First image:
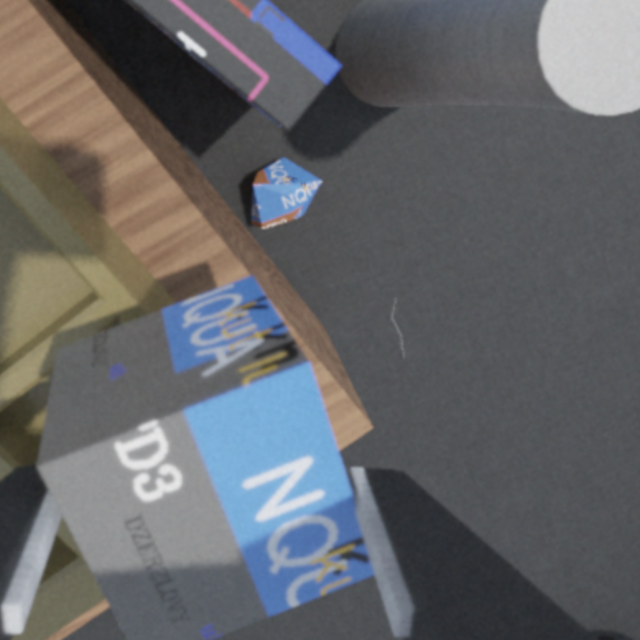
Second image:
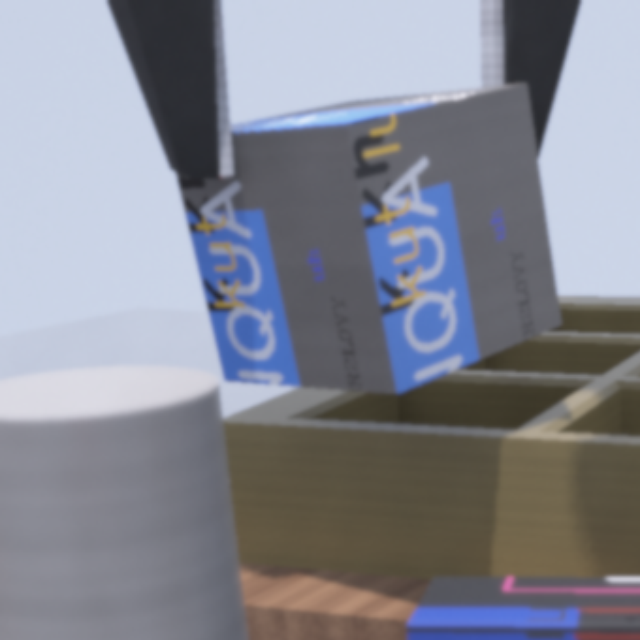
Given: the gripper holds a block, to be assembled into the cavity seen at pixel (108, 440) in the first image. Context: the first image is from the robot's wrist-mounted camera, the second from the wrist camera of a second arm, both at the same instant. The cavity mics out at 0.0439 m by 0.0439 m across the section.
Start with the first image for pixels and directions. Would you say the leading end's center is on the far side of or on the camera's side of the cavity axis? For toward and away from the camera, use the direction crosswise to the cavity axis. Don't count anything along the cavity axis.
Camera's side
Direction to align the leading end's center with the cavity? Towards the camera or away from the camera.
Away
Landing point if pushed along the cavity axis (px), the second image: [400, 430]
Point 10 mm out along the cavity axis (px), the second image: [445, 348]
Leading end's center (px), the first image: [189, 397]
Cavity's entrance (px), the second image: [448, 398]
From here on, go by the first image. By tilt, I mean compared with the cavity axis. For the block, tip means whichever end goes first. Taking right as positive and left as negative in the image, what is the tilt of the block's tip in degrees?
-7°
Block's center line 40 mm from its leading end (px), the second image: [351, 121]
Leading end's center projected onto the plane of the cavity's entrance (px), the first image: [190, 369]
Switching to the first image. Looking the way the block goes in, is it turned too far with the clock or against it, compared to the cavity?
With it
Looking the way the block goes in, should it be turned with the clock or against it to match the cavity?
Against it
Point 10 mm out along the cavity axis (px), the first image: [102, 464]
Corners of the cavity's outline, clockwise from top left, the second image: [296, 417], [396, 372], [587, 380], [511, 428]
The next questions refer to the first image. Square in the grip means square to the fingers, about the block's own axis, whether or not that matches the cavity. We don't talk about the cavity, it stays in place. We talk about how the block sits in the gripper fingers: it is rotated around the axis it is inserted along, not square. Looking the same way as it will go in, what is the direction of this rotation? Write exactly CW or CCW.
CCW
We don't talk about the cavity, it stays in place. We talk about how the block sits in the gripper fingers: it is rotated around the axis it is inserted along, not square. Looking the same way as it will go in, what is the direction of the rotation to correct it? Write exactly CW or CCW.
CW
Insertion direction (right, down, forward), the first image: [-0.03, -0.29, 0.96]
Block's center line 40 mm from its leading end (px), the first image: [218, 516]
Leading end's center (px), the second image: [395, 353]
